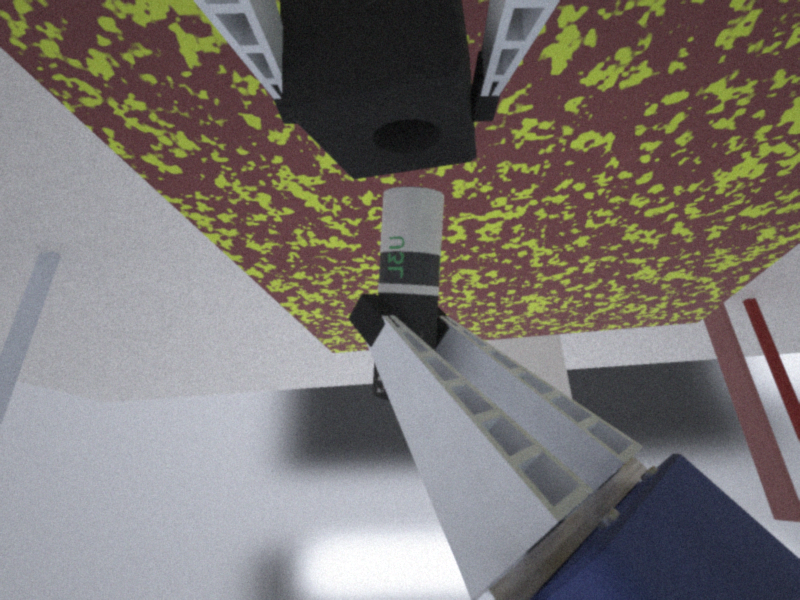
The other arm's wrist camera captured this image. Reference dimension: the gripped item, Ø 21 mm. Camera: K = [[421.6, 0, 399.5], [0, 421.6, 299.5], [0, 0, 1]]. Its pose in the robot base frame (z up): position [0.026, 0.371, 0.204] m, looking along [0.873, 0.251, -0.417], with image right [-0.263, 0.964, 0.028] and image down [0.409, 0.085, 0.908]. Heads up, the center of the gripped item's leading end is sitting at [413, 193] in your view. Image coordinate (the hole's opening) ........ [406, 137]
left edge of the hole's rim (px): [372, 139]
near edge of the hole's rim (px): [405, 119]
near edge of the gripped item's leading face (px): [413, 185]
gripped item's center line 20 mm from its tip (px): [410, 251]
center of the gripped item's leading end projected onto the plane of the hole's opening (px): [411, 157]
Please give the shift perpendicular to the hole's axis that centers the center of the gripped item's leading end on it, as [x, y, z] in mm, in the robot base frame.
[-13.1, -5.8, 5.0]
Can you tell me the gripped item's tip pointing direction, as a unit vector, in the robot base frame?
[-0.43, -0.03, -0.90]
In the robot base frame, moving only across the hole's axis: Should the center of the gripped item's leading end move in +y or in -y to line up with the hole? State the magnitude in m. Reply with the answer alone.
-y, 0.0058 m
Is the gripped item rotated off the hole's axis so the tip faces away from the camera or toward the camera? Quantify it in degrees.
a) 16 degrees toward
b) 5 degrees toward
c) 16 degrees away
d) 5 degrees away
b
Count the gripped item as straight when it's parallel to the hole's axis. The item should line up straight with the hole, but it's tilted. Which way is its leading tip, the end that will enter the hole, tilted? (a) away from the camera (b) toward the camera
b
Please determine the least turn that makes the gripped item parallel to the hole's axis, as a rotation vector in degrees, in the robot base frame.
[-4, -7, 2]
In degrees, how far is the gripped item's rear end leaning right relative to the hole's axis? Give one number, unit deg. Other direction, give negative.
-6
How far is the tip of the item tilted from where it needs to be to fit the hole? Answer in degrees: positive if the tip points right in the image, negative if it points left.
+6°
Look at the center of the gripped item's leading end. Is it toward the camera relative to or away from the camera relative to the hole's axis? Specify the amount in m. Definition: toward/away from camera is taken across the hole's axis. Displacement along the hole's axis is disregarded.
away, 0.0152 m
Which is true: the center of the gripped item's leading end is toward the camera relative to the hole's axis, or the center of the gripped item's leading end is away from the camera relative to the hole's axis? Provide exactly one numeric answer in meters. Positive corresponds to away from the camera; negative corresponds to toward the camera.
0.0152
